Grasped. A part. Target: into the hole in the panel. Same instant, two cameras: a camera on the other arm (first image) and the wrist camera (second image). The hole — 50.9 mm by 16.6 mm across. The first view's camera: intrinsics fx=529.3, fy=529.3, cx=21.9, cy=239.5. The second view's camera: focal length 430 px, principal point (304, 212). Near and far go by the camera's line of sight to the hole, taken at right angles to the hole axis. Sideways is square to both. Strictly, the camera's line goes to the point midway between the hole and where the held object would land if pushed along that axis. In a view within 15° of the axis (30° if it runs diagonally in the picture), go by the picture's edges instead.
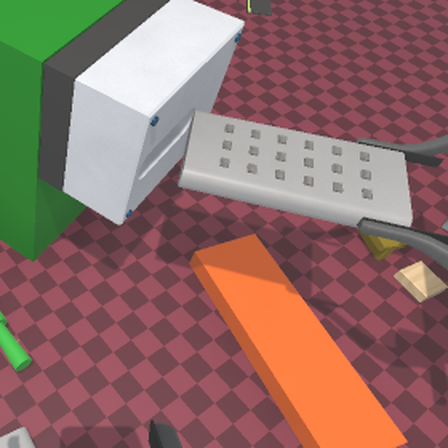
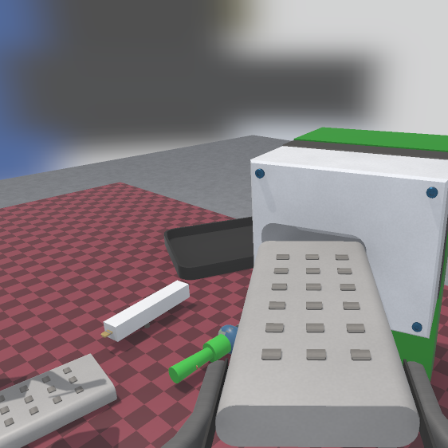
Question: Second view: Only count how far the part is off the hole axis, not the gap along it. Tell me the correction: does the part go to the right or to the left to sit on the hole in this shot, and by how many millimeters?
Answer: To the left, 2.4 millimeters
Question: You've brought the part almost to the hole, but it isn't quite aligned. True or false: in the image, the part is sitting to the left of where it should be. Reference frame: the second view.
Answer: False
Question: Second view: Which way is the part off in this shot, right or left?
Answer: It's off to the right.
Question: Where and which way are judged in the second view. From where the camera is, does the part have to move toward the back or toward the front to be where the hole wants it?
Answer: back
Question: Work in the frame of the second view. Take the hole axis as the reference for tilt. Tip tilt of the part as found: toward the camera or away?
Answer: As found, the tip is tilted 14.0° away from the camera.
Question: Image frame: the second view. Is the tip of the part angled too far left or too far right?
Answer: Too far left
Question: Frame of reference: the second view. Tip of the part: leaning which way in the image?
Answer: Left
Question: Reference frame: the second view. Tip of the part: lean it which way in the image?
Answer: Right
